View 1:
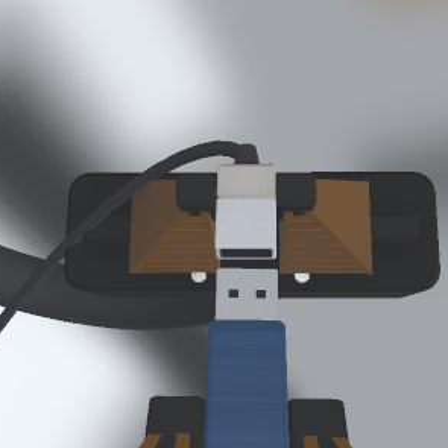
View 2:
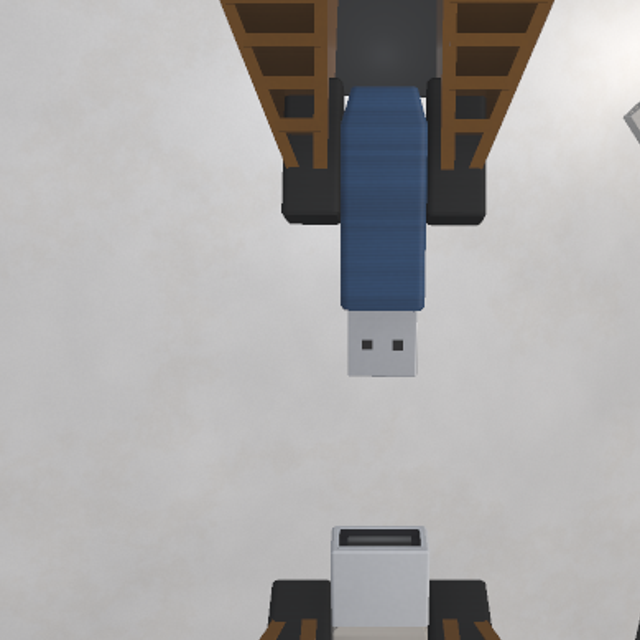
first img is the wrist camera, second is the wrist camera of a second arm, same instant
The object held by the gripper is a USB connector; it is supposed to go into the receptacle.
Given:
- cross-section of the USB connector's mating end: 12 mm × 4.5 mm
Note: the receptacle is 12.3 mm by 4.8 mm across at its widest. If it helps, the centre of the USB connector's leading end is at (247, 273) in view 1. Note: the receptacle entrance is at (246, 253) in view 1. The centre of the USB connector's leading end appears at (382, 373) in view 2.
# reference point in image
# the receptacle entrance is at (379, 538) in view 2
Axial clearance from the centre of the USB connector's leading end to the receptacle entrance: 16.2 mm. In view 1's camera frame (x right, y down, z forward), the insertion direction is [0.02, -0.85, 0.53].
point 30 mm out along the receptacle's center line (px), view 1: (245, 378)
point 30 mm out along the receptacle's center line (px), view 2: (381, 349)
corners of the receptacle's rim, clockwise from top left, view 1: (220, 249), (271, 249), (271, 257), (221, 257)
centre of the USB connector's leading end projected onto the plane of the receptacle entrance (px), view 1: (247, 201)
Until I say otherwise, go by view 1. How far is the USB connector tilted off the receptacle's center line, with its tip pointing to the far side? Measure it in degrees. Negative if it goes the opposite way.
6.5
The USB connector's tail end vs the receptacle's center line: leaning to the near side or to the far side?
near side
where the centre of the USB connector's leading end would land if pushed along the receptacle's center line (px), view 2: (381, 457)
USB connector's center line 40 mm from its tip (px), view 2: (384, 141)
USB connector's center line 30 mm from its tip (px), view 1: (246, 425)
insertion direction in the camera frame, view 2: [0.00, 0.96, 0.29]
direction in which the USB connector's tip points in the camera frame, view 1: [0.02, -0.78, 0.63]
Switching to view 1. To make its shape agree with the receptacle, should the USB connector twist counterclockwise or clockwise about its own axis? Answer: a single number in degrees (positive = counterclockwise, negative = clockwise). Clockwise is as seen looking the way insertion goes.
2.1
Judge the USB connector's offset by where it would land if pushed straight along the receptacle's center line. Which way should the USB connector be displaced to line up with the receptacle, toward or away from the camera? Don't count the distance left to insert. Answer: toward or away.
away
